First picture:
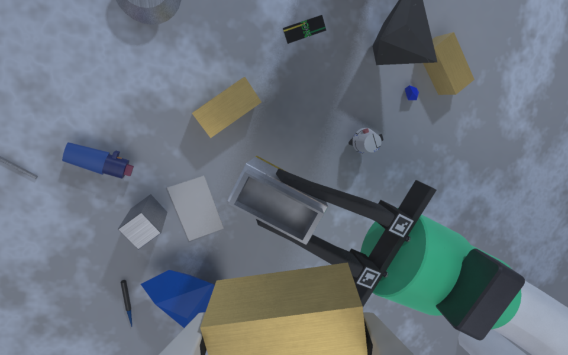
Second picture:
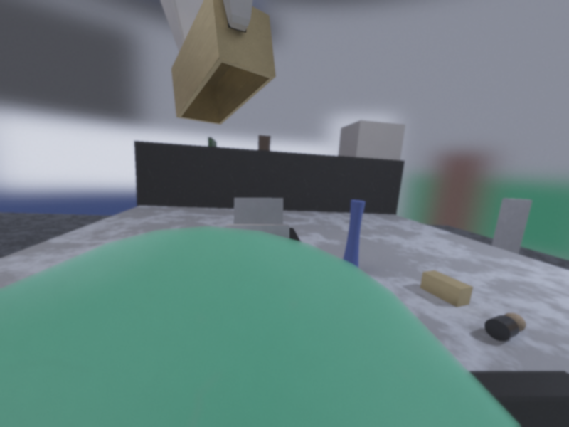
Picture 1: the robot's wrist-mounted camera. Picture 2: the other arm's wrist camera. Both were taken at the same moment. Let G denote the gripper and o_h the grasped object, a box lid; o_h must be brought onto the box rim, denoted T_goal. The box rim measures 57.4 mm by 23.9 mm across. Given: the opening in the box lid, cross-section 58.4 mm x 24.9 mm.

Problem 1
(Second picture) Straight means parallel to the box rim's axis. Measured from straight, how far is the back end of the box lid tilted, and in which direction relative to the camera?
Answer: 5°, toward the camera
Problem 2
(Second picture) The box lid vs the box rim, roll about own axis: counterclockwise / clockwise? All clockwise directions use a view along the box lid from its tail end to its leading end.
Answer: counterclockwise
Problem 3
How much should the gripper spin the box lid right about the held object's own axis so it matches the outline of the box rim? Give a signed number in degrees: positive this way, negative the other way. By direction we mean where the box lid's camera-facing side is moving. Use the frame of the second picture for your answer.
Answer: -37
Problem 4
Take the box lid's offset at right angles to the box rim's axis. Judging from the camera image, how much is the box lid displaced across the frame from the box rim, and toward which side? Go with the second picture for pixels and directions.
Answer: 25.2 mm toward the left
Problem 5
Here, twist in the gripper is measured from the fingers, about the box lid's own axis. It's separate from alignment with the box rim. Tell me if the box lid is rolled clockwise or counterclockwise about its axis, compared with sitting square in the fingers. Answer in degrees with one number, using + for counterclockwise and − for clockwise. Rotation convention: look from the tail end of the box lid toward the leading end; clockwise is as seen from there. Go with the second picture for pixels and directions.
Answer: 9
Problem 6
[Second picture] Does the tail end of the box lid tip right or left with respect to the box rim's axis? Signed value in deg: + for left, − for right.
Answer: 7
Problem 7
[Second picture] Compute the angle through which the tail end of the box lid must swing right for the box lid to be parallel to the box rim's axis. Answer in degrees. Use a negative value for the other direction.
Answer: 7
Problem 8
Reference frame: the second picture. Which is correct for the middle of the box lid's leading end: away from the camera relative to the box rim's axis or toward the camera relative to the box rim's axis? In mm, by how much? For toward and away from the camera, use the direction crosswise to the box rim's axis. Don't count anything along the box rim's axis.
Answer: toward, 18.0 mm
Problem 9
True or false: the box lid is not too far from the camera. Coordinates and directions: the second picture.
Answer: True
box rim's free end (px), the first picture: (275, 208)
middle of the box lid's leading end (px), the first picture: (286, 296)
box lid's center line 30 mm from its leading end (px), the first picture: (286, 346)
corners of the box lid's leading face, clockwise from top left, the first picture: (216, 280), (347, 262), (353, 313), (229, 329)
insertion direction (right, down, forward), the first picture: [0.03, -0.15, 0.99]
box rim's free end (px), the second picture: (262, 206)
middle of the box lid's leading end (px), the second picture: (220, 99)
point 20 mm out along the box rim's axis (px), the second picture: (262, 174)
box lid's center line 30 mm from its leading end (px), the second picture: (214, 45)
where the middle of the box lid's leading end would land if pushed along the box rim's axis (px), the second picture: (216, 200)
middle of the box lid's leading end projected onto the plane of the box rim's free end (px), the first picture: (289, 252)
